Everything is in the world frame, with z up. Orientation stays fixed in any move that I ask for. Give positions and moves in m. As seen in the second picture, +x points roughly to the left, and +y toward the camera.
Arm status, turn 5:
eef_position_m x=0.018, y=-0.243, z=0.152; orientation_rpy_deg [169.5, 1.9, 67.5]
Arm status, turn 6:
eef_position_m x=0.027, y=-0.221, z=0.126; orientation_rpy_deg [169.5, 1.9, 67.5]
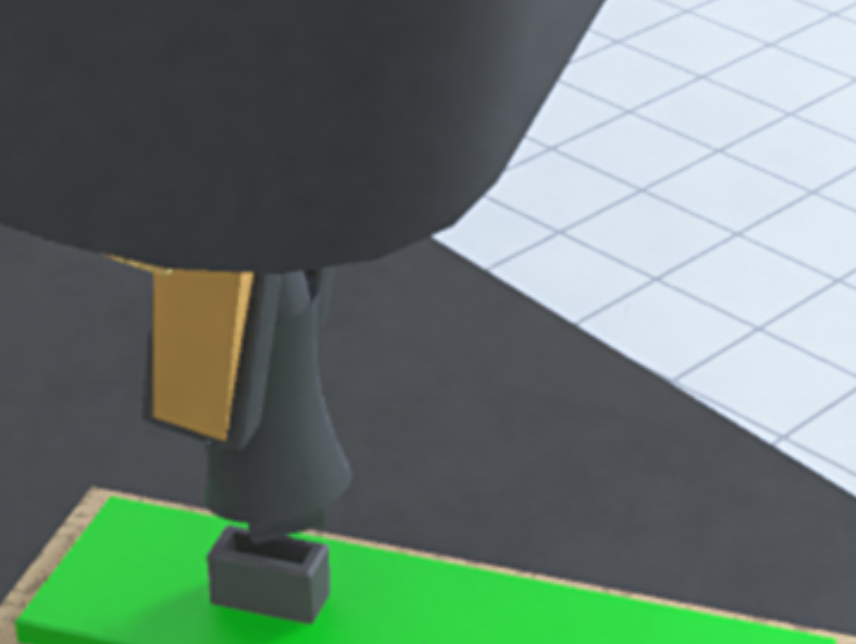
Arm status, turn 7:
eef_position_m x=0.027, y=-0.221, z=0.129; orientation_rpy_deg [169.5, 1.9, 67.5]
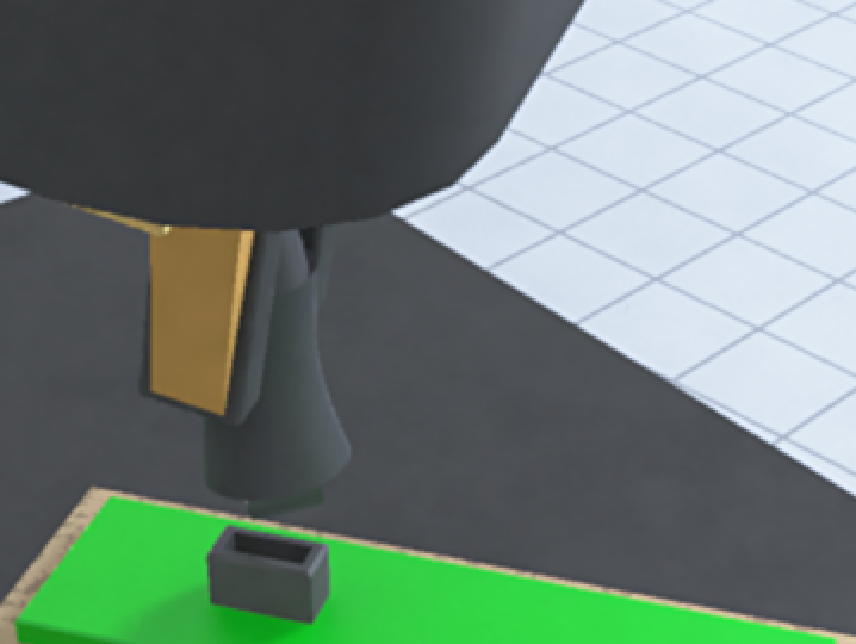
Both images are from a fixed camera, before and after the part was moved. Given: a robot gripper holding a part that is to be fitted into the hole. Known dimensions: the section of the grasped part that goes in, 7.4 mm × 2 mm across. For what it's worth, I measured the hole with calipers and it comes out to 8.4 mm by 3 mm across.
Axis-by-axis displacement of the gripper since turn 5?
x=0.009, y=0.022, z=-0.023

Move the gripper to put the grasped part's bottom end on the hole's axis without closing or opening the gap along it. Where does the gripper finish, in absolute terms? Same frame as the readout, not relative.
x=0.029, y=-0.219, z=0.129

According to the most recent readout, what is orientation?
[169.5, 1.9, 67.5]
